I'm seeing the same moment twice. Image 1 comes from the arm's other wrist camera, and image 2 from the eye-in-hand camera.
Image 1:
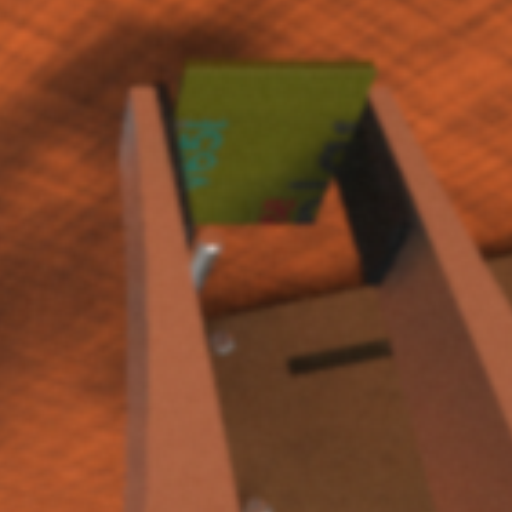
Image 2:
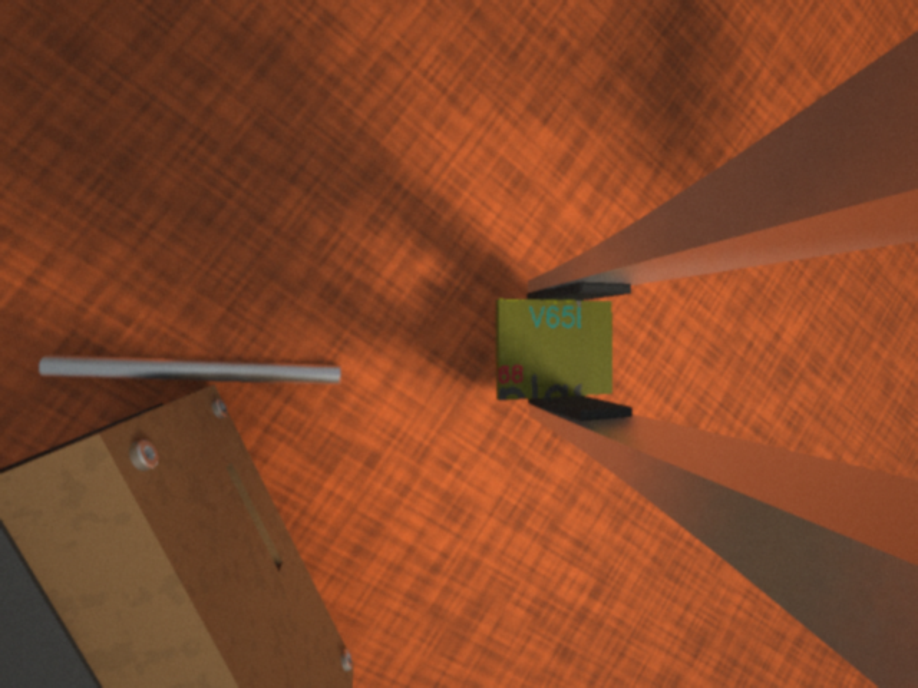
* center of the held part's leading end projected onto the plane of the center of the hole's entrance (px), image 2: x=225, y=473
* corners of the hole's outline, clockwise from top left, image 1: x=285, y=358, x=423, y=330, x=429, y=349, x=290, y=376
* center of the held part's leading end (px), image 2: x=497, y=349
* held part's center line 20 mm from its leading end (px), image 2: x=570, y=348
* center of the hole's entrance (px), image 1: x=355, y=353
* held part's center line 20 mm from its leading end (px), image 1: x=260, y=128
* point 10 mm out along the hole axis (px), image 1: x=349, y=331
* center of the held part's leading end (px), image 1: x=231, y=219
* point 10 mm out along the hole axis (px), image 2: x=300, y=494
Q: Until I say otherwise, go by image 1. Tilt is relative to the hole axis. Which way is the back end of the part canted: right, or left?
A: It's canted right.
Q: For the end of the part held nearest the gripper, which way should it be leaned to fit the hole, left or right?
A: left
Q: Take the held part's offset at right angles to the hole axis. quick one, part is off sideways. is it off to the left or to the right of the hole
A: to the left
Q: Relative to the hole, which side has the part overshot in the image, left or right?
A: Left
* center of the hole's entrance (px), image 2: x=255, y=516
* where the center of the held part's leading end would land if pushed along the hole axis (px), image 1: x=295, y=383
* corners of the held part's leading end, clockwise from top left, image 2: x=495, y=299, x=498, y=299, x=499, y=400, x=495, y=399
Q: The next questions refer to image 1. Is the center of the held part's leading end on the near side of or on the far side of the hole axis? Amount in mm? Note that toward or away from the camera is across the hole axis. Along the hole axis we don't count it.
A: 3 mm to the near side
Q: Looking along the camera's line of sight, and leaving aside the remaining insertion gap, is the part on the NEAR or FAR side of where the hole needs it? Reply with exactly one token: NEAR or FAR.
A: NEAR
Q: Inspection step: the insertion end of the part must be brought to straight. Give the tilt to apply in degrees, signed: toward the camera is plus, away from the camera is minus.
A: -3°
